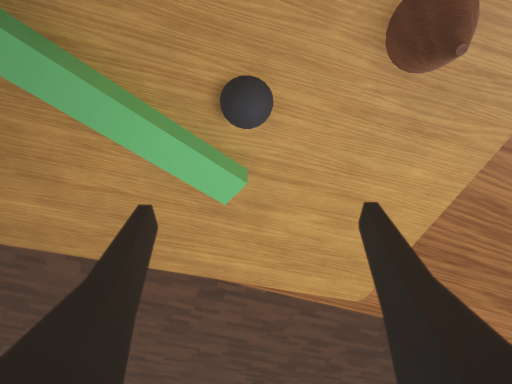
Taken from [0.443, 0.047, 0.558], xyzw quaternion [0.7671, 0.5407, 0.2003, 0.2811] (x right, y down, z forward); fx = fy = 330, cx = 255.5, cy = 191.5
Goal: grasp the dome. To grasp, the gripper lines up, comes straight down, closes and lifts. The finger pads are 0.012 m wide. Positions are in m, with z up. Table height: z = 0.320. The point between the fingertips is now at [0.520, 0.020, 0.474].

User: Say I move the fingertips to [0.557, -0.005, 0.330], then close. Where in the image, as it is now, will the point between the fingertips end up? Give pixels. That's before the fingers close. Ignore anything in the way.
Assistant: [241, 123]

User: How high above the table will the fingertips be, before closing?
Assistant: 0.010 m

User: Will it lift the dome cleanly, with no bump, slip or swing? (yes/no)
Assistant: no

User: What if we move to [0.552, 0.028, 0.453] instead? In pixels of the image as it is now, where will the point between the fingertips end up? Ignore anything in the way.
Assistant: [295, 225]

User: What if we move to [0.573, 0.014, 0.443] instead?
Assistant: [279, 243]
